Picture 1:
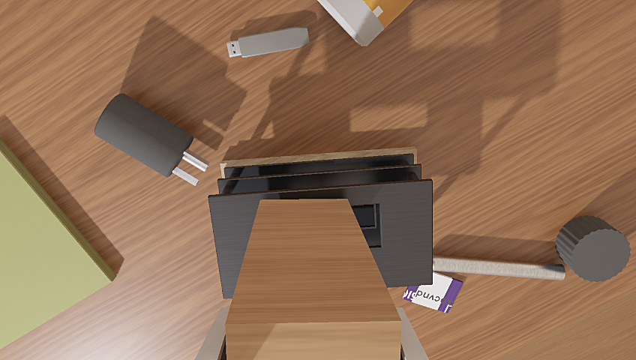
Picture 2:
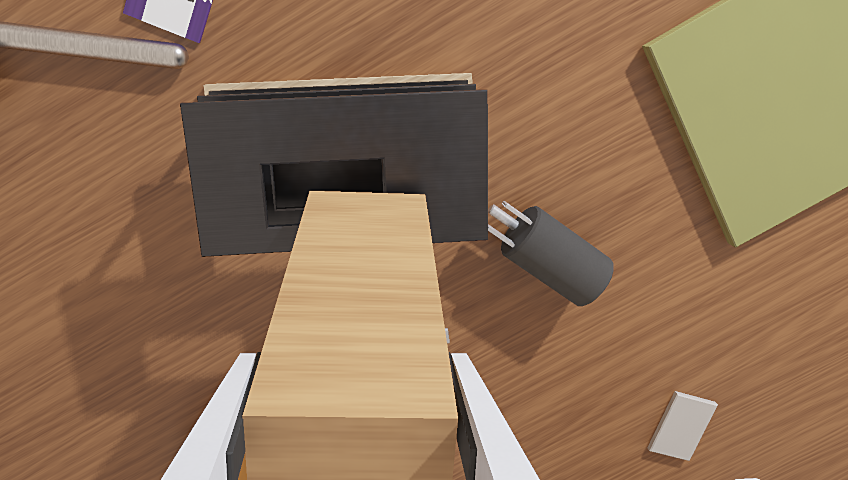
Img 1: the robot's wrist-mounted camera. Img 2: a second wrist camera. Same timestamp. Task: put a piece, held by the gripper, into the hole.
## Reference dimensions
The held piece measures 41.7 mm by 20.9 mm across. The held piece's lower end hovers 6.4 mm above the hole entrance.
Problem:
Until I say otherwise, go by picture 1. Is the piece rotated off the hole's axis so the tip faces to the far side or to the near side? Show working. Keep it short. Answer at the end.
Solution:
If it were straight, the piece would be seen about 23° from end-on
It's seen about 16° from end-on
Its back end leans 23 - 16 = 7° to the near side, so its tip points to the far side
Answer: Far side
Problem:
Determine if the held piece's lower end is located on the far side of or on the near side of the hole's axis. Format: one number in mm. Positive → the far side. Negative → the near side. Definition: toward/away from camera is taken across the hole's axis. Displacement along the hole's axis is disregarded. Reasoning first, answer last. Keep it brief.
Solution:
Picture 1: tip at (304, 220), hole at (336, 229)
Picture 2: tip at (367, 219), hole at (324, 193)
Let g be the gap along the axis, d the offset away from picture 1's camera, and s the offset to the right in picture 1
s ≈ -15.5 mm
In picture 1 it looks -6.1 mm out along the axis: 0.41 g + 0.91 d + 0.07 s = -6.1
In picture 2 it looks 5.8 mm out along the axis: 0.24 g - 0.94 d + 0.23 s = 5.8
Solving: g = 6.3 mm, d = -8.4 mm
Answer: -8.4
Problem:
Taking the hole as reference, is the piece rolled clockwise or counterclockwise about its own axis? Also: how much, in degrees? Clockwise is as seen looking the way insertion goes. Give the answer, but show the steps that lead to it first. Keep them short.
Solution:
Across its tip, its midline runs from (260, 220) to (347, 219)
Matched to the hole, that would run from (260, 224) to (347, 216)
So it's rolled about 4° clockwise
Answer: 4 degrees clockwise
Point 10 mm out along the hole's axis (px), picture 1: (336, 238)
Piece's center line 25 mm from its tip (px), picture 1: (305, 236)
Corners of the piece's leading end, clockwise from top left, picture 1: (260, 199), (347, 198), (346, 240), (261, 241)
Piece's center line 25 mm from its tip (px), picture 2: (365, 248)
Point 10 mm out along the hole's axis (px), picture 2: (323, 200)
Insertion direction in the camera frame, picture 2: [-0.08, -0.30, 0.95]
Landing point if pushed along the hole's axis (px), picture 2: (367, 214)
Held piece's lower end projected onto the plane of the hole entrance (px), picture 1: (304, 215)
